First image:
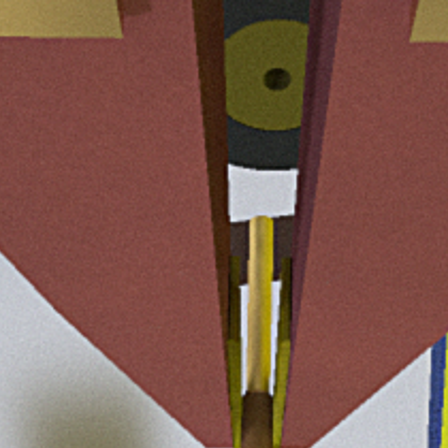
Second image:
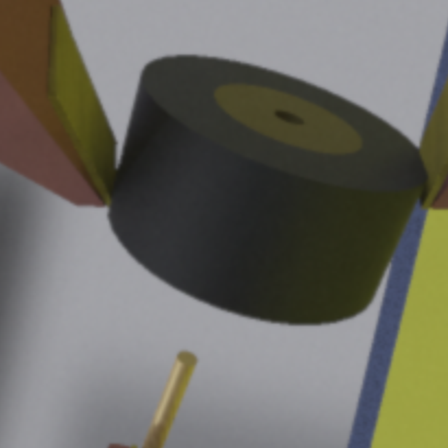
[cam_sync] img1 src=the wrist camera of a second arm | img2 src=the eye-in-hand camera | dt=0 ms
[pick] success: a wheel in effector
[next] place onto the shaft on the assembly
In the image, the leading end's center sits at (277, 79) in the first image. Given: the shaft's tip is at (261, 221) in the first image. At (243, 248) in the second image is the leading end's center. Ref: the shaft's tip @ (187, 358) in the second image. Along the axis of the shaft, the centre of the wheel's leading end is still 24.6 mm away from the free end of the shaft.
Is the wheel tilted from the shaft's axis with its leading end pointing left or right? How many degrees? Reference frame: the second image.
2 degrees right

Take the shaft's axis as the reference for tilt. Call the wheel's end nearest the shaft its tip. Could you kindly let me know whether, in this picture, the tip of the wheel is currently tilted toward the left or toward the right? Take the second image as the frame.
The tip is tilted toward the right.

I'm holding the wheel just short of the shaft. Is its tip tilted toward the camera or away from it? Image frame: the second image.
Toward the camera.

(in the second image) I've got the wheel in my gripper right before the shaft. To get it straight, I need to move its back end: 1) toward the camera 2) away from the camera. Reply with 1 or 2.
1

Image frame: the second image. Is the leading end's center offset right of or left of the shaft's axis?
Right

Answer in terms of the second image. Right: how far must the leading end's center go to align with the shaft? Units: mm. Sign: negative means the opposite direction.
-2

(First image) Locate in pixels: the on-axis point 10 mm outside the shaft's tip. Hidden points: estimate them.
(263, 163)

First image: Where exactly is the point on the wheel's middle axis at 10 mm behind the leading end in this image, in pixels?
(276, 30)

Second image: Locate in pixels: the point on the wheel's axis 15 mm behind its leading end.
(274, 160)

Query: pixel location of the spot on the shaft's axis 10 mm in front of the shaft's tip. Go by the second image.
(204, 314)

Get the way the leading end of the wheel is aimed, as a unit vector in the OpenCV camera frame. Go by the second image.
[-0.31, 0.79, 0.52]

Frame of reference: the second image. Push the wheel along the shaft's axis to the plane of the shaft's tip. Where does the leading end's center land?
(198, 361)

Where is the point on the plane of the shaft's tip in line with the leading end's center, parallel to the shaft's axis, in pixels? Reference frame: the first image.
(274, 221)

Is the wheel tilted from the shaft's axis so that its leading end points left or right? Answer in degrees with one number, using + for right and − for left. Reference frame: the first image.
+1
